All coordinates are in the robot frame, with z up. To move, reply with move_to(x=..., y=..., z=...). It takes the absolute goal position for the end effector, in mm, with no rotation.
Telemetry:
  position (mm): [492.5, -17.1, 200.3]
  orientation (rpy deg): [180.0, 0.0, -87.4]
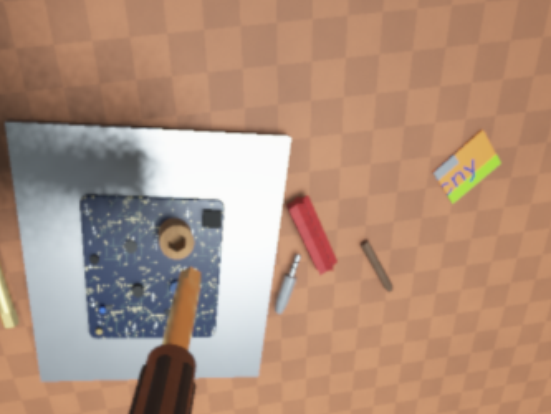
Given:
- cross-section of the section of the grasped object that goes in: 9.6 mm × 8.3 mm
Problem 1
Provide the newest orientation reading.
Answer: [180.0, 0.0, -87.4]
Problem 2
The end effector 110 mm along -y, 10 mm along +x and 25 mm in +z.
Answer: move_to(x=502.5, y=-127.1, z=225.3)
